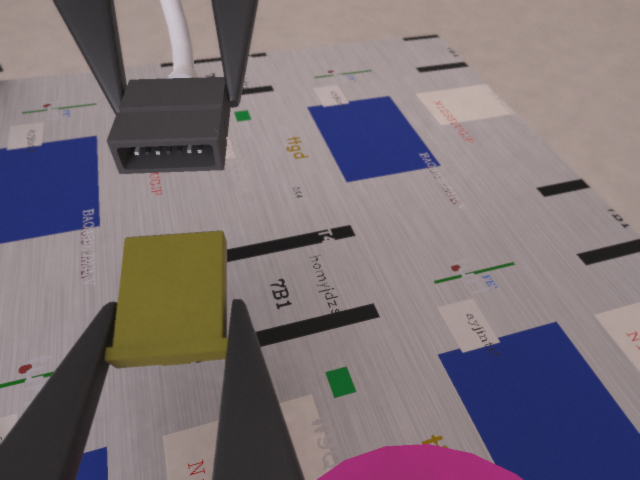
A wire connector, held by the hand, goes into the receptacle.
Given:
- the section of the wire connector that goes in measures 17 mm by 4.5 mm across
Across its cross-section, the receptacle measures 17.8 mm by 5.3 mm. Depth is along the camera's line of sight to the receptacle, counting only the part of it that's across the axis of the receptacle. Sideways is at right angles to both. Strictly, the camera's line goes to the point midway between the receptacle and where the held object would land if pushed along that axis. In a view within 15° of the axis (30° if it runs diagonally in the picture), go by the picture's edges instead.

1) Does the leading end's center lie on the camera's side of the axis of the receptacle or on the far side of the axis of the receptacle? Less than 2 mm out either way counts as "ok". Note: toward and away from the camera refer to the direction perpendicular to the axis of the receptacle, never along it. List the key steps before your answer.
Leading end at [177, 239], receptacle at [167, 157]
Gap along the axis ≈ 16.4 mm
Pushed straight in, it lands at [187, 178]
Its miss has a component of 16.0 px away from the camera
Scale that way ≈ 3.91 px/mm
Offset = 16.0 / 3.91 = 4.1 mm
So: far side
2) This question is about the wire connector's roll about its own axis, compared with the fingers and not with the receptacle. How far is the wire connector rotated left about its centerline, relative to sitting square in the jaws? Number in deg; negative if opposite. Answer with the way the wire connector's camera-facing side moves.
-1
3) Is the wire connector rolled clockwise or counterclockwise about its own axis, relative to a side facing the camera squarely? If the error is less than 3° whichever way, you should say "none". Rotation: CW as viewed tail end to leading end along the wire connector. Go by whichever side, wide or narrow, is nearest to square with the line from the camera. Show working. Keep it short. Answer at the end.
Across its leading end, its midline runs from [128, 242] to [225, 235]
Square to the camera, that would run from [125, 236] to [225, 241]
So it's rolled about 15° counterclockwise
So: counterclockwise
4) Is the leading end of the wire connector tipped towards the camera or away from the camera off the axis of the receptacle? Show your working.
Leading end at [177, 239]
20 mm back along its center line: [171, 350]
If it were straight, that would be at [159, 337]
The difference has a component of 15.3 px away from the camera
At about 3.4 px/mm, that's 15.3 / 3.4 = 4.5 mm
Its tail end leans asin(4.5 / 20) = 13° that way, so its leading end points towards the camera
So: towards
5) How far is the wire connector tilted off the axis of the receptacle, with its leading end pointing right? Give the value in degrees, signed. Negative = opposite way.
-6
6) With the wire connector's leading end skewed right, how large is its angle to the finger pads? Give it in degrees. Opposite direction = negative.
-4
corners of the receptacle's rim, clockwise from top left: [115, 147], [211, 144], [216, 166], [123, 169]
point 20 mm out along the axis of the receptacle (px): [149, 233]
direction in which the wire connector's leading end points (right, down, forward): [-0.09, -0.88, 0.47]
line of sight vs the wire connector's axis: 62°
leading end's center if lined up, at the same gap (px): [153, 218]
